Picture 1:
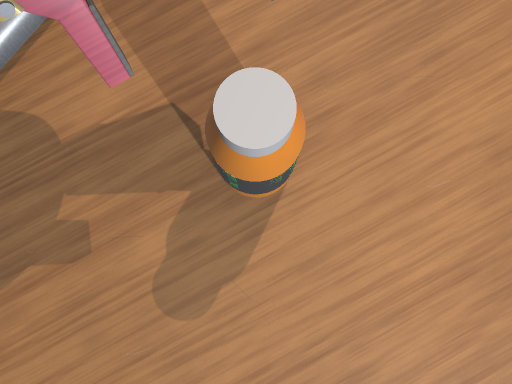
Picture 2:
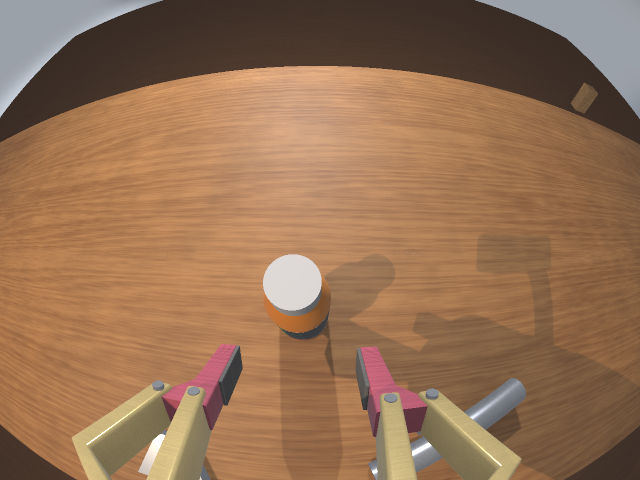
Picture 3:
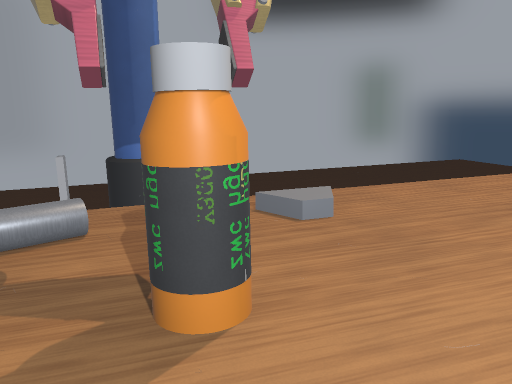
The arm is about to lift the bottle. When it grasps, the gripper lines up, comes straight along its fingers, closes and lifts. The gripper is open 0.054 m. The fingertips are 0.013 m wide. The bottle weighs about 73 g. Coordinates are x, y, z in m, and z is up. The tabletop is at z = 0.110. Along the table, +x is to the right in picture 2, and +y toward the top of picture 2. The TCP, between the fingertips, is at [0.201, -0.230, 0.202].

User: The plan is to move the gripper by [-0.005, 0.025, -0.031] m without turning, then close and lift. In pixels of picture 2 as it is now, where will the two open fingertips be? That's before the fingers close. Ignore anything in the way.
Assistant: [250, 317] and [340, 318]

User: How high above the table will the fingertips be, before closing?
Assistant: 0.060 m

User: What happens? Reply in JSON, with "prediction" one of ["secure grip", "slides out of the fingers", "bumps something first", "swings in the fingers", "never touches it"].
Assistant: {"prediction": "secure grip"}

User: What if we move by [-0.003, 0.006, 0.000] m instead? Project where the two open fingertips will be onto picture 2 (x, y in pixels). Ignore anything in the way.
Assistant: [235, 343] and [349, 346]

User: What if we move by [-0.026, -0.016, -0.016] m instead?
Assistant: [202, 382] and [301, 390]

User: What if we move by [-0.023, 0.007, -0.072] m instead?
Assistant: [236, 349] and [310, 352]

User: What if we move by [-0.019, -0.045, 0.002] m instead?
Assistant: [201, 441] and [315, 452]
